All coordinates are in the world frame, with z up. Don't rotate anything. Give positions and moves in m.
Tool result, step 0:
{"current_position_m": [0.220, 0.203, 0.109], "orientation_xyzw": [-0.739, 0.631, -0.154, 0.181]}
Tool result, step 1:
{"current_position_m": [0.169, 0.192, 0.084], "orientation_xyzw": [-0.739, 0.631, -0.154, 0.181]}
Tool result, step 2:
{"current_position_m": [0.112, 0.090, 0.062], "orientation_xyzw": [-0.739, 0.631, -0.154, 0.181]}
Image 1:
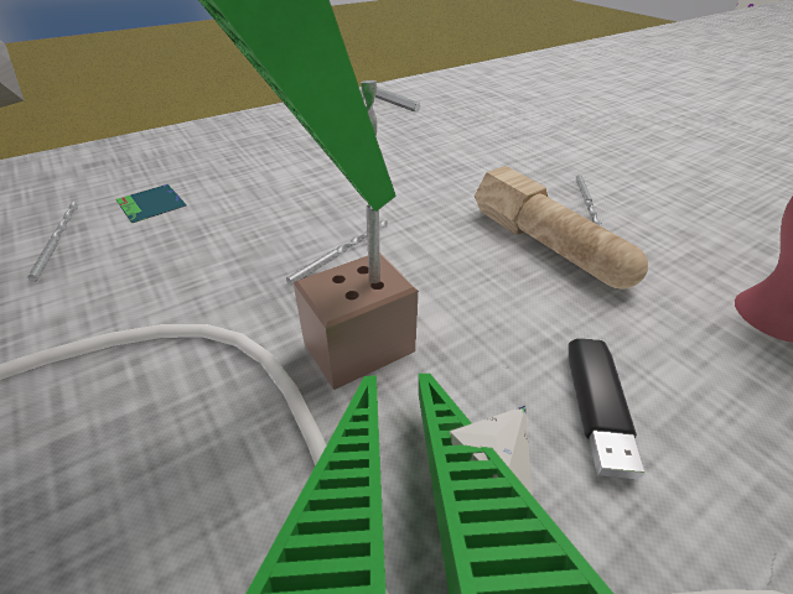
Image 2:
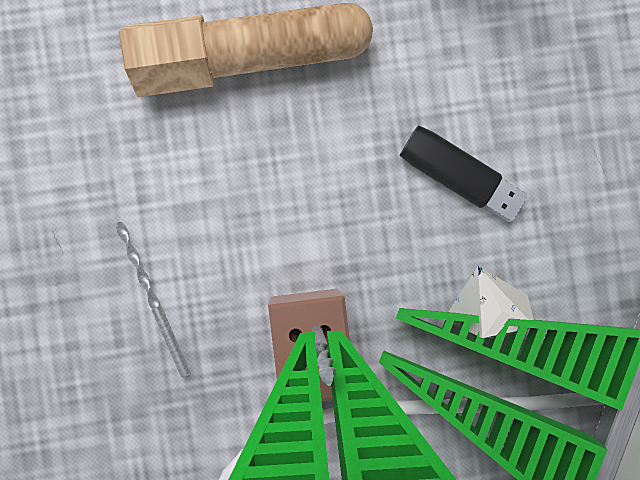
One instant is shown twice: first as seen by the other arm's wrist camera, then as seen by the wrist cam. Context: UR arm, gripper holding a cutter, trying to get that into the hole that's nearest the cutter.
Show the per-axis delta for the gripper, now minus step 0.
[-0.108, -0.113, -0.047]
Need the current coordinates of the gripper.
[0.112, 0.090, 0.062]
